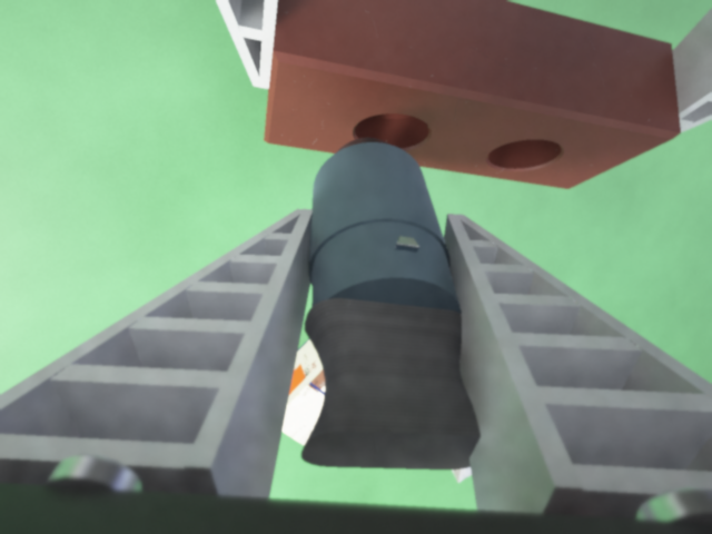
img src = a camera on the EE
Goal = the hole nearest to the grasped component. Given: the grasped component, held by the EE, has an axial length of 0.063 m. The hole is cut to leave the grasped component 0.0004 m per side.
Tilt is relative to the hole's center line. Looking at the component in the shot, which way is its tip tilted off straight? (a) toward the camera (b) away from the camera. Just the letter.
b
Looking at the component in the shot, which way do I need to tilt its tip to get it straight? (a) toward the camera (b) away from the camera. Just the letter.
a
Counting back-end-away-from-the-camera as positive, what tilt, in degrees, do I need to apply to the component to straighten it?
32.2 degrees
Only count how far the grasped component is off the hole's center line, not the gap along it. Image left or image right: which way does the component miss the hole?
Image left
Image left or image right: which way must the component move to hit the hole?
Image right
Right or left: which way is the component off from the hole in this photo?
It's off to the left.
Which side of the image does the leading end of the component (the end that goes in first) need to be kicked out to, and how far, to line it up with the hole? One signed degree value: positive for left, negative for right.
-6.7°
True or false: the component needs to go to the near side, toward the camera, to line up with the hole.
False
